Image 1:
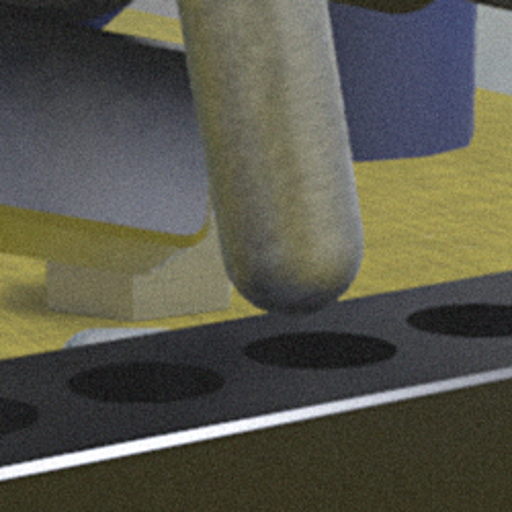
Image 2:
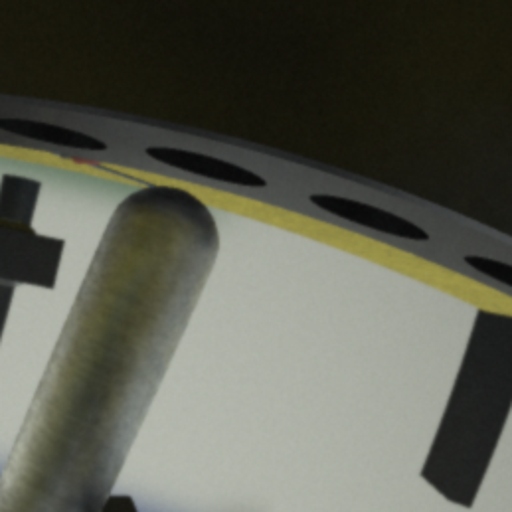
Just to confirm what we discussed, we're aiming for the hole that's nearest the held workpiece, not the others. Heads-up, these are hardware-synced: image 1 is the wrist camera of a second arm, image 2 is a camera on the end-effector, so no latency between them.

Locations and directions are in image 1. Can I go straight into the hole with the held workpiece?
No. Swing the held workpiece's back end 10.0° right, pivoting on its tip. Move the held workpiece 2 mm right and 1 mm away from the camera. Then slide it straight in.
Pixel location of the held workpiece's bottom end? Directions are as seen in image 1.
(303, 313)
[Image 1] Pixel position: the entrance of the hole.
(319, 350)
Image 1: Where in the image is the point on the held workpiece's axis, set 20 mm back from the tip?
(272, 129)
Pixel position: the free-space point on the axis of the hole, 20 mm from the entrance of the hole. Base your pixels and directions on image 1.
(322, 165)
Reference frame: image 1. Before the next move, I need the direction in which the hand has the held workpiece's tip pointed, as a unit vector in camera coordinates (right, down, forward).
[0.21, 0.93, 0.29]
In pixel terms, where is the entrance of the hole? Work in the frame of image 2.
(205, 167)
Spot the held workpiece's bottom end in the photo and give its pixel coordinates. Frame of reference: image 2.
(183, 192)
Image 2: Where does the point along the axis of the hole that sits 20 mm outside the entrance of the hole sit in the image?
(168, 306)
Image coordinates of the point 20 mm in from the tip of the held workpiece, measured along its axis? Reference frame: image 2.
(125, 325)
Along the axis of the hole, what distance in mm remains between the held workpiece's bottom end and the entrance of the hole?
4 mm
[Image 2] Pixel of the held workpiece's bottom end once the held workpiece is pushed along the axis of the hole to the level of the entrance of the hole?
(191, 163)
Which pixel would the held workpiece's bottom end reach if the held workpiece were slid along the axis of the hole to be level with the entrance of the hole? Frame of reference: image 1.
(303, 352)
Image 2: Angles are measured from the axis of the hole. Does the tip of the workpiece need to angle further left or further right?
Further left
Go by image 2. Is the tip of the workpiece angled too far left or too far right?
Too far right
